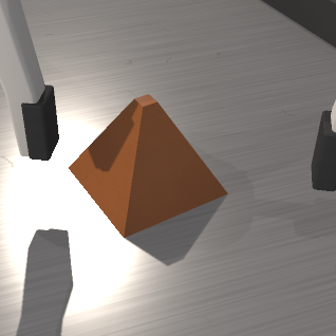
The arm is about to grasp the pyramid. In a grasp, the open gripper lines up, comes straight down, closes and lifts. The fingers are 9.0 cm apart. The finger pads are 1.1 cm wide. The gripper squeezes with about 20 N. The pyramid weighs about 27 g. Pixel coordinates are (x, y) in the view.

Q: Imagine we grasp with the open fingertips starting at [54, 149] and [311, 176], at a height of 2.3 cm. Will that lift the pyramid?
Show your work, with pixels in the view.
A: Way in: clear.
The fingers overlap it by 0.7 cm from their tips.
They meet a corner or a slope.
That's too steep for friction to hold.
Answer: No.
